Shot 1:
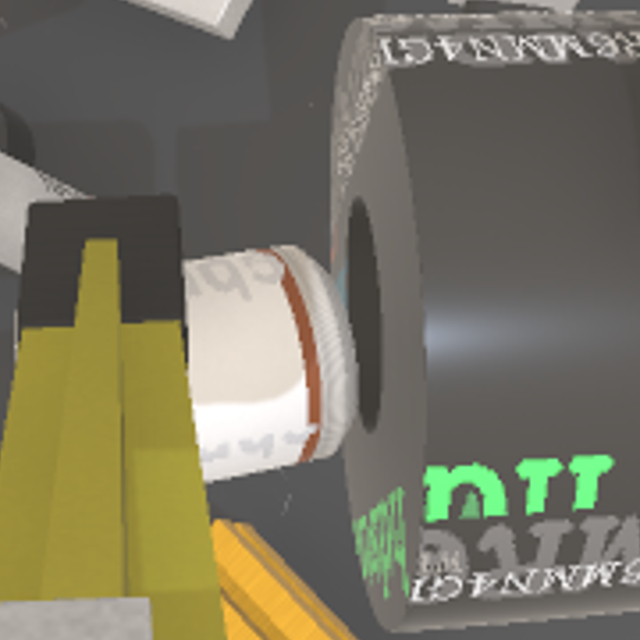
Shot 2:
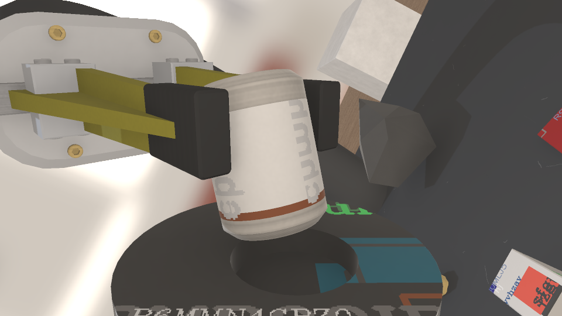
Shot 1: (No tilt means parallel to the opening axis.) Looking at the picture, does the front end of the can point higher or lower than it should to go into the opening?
higher
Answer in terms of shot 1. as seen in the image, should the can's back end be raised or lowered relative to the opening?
it should be raised.
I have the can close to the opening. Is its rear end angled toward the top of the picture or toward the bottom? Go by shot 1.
Bottom
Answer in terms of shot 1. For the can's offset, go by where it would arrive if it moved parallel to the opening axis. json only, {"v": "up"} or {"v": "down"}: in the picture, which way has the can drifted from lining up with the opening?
{"v": "down"}
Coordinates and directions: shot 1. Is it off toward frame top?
No
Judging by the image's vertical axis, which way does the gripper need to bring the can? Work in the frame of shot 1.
Up
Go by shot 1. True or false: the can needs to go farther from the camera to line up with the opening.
True
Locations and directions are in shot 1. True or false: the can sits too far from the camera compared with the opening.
False
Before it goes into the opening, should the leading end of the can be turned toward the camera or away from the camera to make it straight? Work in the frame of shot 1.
toward
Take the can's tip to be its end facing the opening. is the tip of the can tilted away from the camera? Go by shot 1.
yes
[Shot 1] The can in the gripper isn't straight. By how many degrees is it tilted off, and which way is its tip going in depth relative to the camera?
13°, tip away from the camera
